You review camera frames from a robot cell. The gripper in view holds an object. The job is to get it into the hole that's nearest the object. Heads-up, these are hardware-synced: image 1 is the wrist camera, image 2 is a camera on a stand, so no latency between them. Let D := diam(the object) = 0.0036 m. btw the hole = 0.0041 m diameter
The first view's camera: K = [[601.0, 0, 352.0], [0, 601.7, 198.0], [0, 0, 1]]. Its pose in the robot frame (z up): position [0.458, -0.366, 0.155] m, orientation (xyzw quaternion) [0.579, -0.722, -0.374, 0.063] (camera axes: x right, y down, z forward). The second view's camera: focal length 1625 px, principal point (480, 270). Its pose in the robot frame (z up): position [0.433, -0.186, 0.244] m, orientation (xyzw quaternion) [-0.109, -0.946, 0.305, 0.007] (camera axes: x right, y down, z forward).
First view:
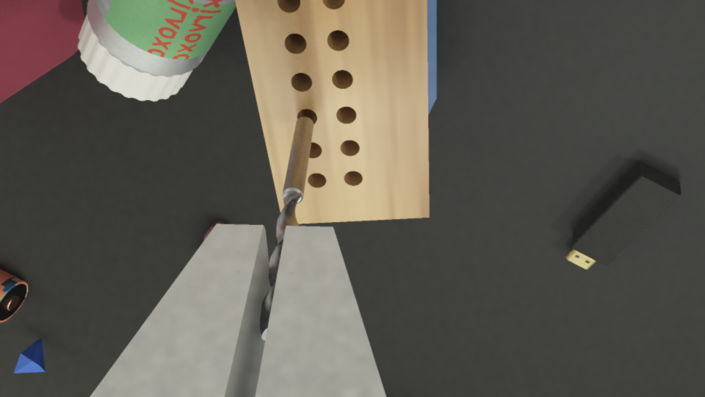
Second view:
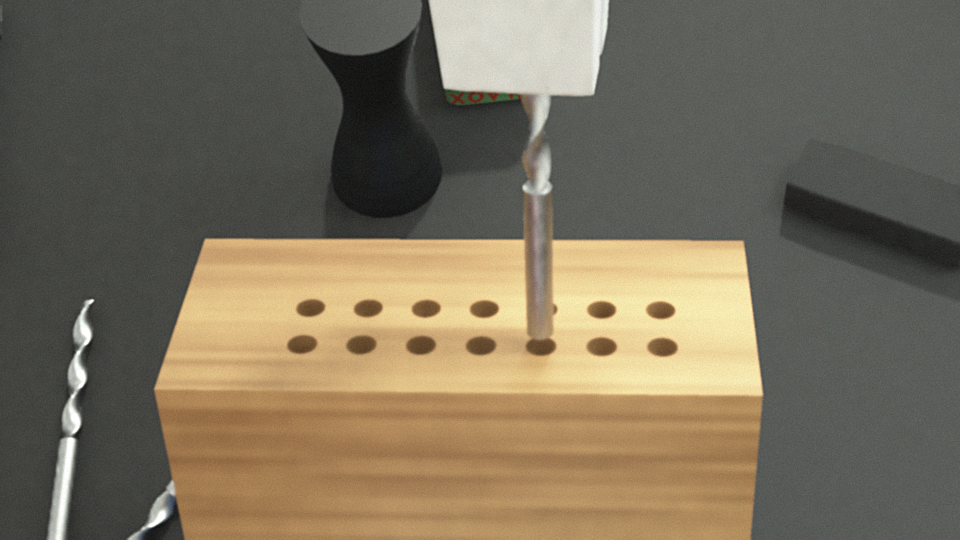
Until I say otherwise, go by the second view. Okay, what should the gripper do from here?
It's lined up and straight, so guide it straight in.
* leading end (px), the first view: (305, 123)
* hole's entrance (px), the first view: (307, 117)
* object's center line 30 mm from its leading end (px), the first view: (288, 222)
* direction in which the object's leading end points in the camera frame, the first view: [0.03, -0.63, 0.78]
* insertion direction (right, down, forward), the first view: [0.03, -0.63, 0.78]
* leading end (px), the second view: (540, 333)
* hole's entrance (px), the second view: (541, 346)
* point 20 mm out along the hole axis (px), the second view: (538, 222)
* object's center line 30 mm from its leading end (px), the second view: (536, 139)
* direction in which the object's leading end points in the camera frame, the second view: [0.04, 0.81, 0.59]
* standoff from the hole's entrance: 2.4 mm
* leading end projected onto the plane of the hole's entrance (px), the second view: (540, 347)
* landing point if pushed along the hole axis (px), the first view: (306, 117)
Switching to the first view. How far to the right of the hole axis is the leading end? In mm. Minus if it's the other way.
-0.2
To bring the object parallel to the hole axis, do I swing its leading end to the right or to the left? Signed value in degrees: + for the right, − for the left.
0
